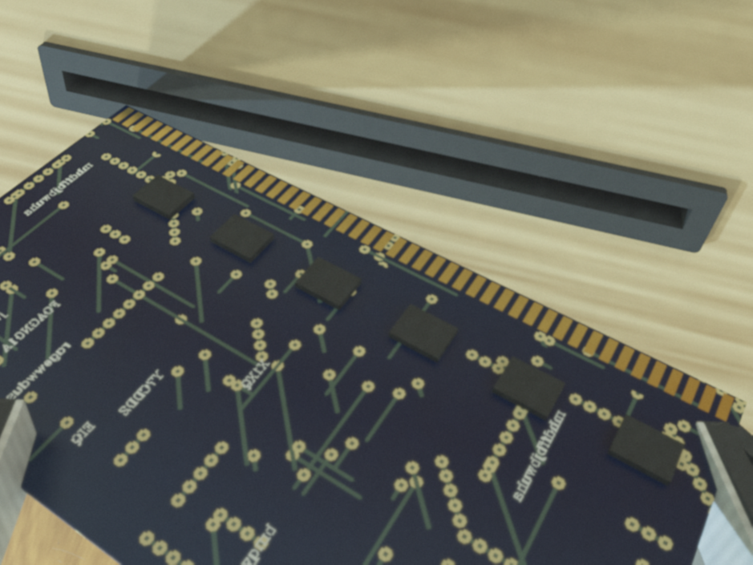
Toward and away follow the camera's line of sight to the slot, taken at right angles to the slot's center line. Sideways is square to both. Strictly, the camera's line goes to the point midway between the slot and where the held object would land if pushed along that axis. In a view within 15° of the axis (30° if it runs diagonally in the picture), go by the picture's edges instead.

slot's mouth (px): [357, 146]
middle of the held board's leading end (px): [387, 233]
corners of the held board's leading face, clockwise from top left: [138, 109], [725, 390], [719, 397], [140, 117]
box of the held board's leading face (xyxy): [138, 109, 725, 397]
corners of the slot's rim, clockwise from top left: [65, 71], [688, 208], [678, 228], [69, 91]
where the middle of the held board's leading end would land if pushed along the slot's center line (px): [411, 172]
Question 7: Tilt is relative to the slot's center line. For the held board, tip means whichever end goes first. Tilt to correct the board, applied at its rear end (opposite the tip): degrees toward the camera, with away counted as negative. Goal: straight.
14.2°
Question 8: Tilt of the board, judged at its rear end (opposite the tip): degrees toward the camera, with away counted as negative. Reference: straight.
-14.2°
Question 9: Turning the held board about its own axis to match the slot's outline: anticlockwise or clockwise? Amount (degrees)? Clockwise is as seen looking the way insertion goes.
0.0°
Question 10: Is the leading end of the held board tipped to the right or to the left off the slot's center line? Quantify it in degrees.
right, 13.6°
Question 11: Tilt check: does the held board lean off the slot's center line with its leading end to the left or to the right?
right
